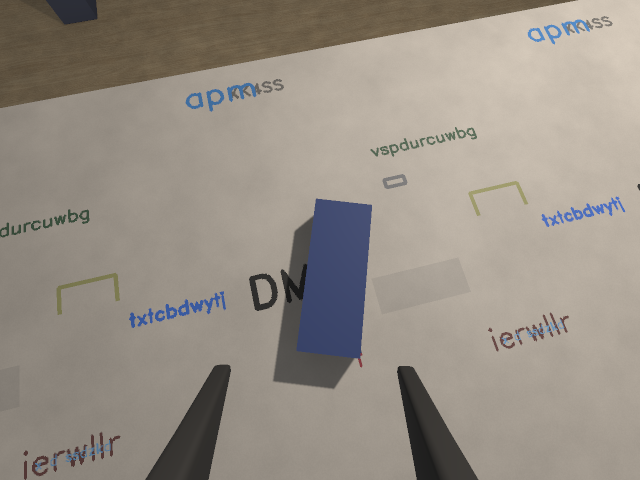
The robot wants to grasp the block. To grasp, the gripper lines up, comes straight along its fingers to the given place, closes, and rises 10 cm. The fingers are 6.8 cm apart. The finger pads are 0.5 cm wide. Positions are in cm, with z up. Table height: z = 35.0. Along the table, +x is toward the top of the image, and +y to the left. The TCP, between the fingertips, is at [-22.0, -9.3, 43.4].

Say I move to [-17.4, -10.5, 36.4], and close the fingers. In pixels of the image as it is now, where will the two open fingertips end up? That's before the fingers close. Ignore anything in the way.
[278, 286] and [386, 287]

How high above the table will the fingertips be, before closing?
1.4 cm

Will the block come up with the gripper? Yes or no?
Yes

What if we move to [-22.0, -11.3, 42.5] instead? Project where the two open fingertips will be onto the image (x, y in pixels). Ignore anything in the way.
[281, 367] and [438, 368]

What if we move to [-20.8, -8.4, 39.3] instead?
[231, 340] and [360, 341]

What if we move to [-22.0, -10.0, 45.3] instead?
[236, 371] and [427, 372]

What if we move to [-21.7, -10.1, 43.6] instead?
[249, 360] and [417, 361]

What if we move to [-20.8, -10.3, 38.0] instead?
[270, 341] and [391, 342]

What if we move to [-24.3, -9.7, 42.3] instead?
[241, 424] and [403, 425]

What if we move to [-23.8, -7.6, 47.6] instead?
[129, 444] and [371, 445]

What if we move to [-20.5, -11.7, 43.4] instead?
[288, 330] and [449, 331]
